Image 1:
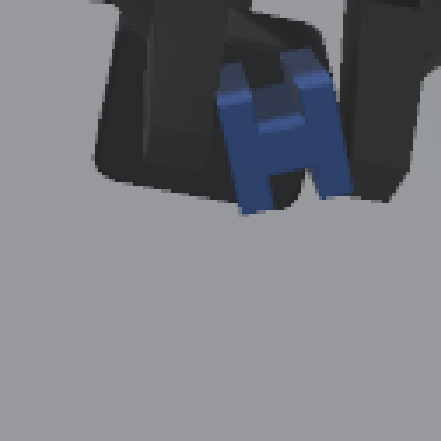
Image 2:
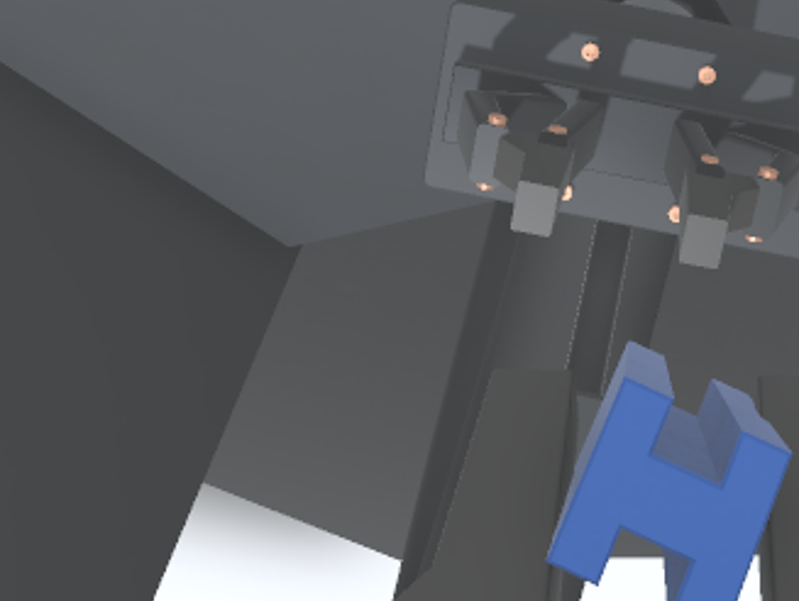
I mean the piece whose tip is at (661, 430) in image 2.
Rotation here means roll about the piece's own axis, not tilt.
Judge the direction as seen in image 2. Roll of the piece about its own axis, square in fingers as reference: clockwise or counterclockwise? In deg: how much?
Clockwise, 22°
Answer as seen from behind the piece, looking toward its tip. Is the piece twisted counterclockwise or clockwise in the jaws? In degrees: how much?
Clockwise, 22°
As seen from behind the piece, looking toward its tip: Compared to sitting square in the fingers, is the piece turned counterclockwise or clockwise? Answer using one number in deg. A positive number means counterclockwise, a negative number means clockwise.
-22
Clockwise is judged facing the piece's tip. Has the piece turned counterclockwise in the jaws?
Yes
